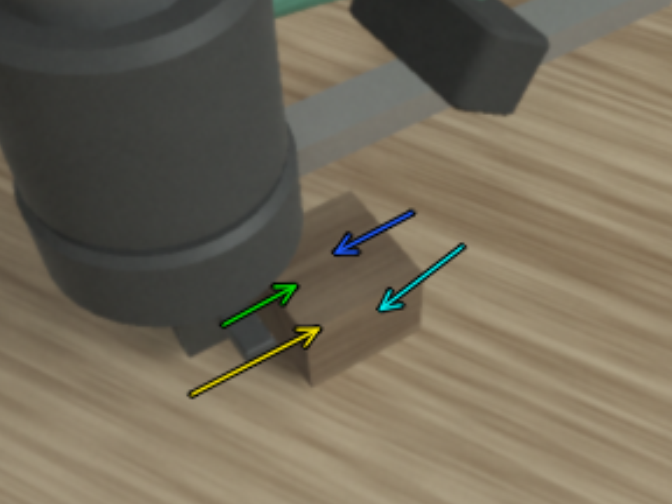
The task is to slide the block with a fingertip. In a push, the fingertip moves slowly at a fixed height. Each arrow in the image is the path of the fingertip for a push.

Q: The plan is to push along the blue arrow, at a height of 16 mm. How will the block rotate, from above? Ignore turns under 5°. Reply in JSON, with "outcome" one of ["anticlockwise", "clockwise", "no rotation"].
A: {"outcome": "anticlockwise"}
